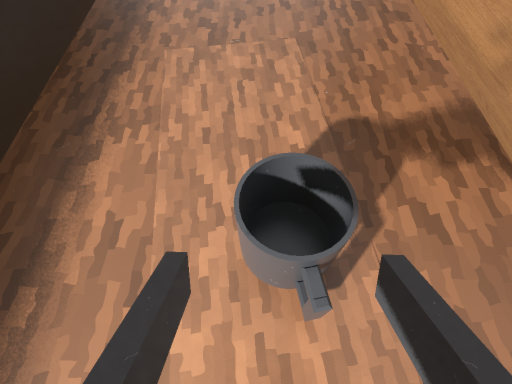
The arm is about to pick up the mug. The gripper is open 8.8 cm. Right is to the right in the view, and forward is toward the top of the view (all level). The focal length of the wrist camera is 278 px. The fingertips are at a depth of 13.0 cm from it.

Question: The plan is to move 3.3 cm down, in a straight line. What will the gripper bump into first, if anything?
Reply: Nothing

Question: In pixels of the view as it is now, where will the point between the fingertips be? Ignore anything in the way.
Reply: [278, 290]

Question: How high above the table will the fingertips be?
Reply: 8.1 cm

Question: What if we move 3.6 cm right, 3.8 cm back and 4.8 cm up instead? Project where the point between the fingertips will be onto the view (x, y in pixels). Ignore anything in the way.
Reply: [448, 378]

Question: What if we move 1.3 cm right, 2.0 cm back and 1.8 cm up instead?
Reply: [323, 315]

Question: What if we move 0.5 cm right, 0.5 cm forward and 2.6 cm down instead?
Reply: [287, 277]

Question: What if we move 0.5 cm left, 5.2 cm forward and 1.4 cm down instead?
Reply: [268, 194]

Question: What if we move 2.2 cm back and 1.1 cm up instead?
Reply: [287, 324]

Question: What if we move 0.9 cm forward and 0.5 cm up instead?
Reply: [282, 252]

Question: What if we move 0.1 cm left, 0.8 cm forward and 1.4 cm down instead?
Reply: [279, 265]
